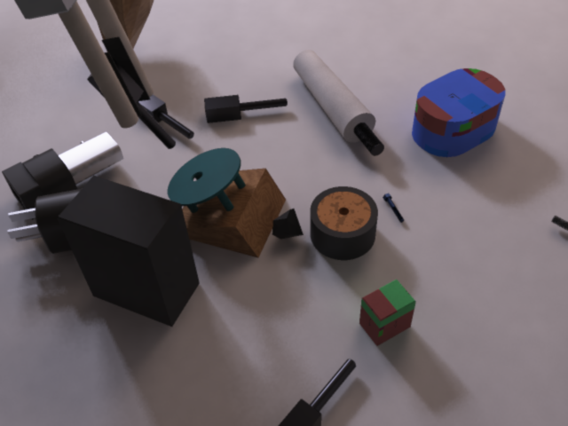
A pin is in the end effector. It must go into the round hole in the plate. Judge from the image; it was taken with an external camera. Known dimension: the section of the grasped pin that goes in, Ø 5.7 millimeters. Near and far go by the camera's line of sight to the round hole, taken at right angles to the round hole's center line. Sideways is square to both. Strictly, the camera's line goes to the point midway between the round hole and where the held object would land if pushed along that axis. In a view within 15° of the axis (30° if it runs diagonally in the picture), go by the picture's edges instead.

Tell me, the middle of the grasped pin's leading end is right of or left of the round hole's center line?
Left
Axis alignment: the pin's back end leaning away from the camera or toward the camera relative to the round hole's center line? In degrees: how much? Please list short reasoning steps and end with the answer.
Tip at (172, 146)
20 mm back along its center line: (148, 120)
If it were straight, that would be at (154, 118)
The difference has a component of 1.9 px away from the camera
At about 0.79 px/mm, that's 1.9 / 0.79 = 2.4 mm
Its back end leans asin(2.4 / 20) = 7° that way, so its tip points toward the camera
Answer: Away, 7°
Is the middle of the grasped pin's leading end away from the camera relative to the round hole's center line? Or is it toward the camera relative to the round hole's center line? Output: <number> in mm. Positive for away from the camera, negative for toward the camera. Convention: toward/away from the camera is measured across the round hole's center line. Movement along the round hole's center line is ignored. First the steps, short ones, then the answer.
Tip at (172, 146), round hole at (196, 176)
Gap along the axis ≈ 26.3 mm
Pushed straight in, it lands at (195, 180)
Its miss has a component of 3.1 px toward the camera
Scale that way ≈ 0.88 px/mm
Offset = 3.1 / 0.88 = 3.5 mm
Answer: -3.5
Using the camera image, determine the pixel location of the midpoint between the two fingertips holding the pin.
(137, 108)
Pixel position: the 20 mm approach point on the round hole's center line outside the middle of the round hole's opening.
(179, 150)
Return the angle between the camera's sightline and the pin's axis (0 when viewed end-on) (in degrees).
70°
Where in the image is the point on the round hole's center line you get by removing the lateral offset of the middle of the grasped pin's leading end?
(174, 142)
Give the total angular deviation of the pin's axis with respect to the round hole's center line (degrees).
11°
